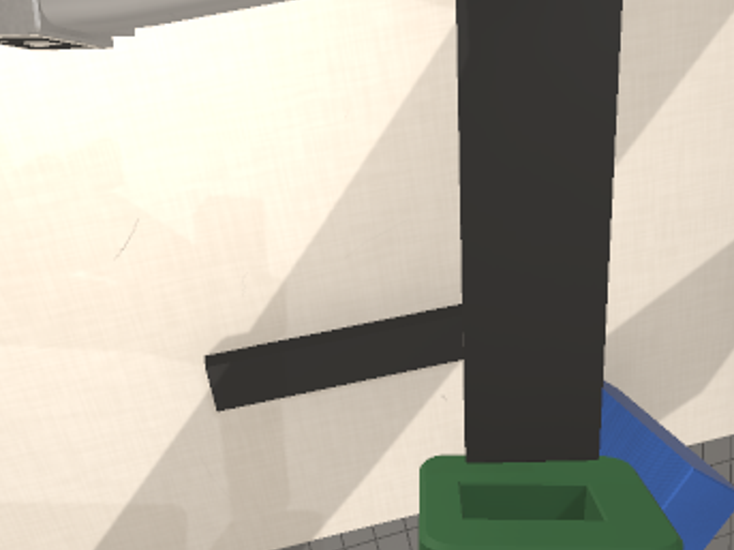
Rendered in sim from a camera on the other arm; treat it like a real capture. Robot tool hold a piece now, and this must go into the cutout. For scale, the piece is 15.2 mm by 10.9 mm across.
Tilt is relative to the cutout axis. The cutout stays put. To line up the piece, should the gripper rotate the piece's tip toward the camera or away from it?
Rotate the tip 3° toward the camera.

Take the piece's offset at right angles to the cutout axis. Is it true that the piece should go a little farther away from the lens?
No

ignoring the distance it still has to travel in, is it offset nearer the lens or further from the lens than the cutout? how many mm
further from the lens, 1.6 mm

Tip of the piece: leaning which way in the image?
Right

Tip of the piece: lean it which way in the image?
Left

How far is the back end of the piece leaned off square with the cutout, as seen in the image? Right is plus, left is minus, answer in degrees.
-3°
